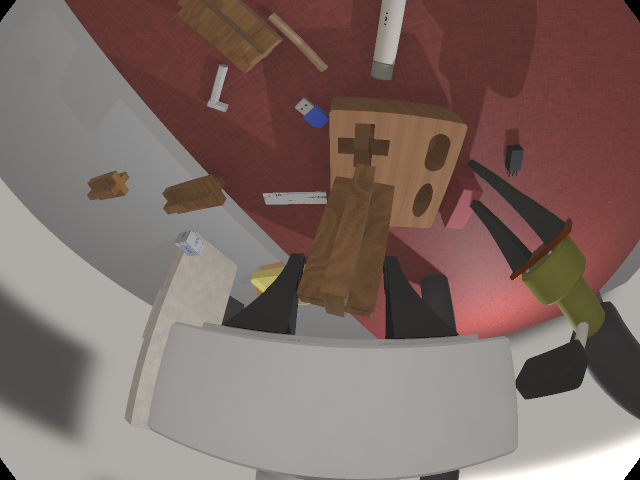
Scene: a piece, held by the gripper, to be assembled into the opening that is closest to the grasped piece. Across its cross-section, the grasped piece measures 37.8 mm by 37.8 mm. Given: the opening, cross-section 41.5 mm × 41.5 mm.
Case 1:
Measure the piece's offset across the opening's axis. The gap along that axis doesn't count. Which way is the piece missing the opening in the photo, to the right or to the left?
It's missing it to the left.

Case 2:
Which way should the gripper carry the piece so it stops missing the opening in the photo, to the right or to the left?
It should carry it to the right.

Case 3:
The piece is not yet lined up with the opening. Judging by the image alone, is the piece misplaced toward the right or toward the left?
Toward the left

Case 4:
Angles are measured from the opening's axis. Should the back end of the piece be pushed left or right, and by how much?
Right, 12°

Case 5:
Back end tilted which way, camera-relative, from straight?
Away from the camera.

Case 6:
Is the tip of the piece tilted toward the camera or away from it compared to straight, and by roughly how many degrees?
Toward the camera, 7°

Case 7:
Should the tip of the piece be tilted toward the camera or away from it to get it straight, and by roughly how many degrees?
Away from the camera, 7°
